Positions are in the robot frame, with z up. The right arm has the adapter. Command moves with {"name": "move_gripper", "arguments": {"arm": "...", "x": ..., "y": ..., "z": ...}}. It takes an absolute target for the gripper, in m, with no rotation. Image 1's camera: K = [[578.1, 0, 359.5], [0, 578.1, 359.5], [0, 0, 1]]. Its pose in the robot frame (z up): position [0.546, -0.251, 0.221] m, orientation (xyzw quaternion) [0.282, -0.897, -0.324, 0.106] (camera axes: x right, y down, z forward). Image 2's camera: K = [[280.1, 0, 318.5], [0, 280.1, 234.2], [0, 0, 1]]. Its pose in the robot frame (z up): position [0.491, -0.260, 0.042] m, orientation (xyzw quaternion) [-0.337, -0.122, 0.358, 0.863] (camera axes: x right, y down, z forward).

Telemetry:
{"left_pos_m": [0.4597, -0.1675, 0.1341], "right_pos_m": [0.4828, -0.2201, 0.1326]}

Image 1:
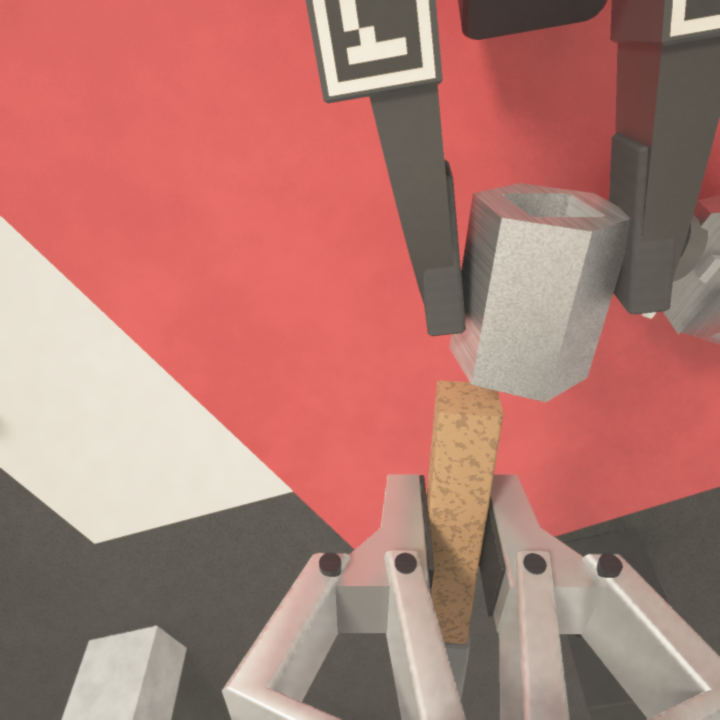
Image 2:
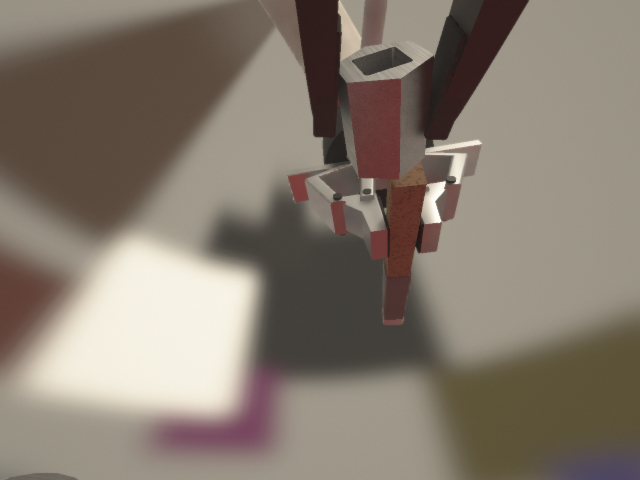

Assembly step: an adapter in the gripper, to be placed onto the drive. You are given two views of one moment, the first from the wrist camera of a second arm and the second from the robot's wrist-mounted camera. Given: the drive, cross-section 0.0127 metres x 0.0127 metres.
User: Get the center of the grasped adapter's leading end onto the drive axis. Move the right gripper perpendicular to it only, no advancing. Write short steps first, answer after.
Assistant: Now at [0.4828, -0.2201, 0.1326]
Move by [0.0067, 0.0048, -0.0010]
x: 0.4828 + 0.0067 = 0.4895
y: -0.2201 + 0.0048 = -0.2153
z: 0.1326 - 0.0010 = 0.1316
Final answer: {"name": "move_gripper", "arguments": {"arm": "right", "x": 0.4895, "y": -0.2153, "z": 0.1316}}

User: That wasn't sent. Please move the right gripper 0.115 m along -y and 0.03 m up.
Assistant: {"name": "move_gripper", "arguments": {"arm": "right", "x": 0.4828, "y": -0.3351, "z": 0.1626}}
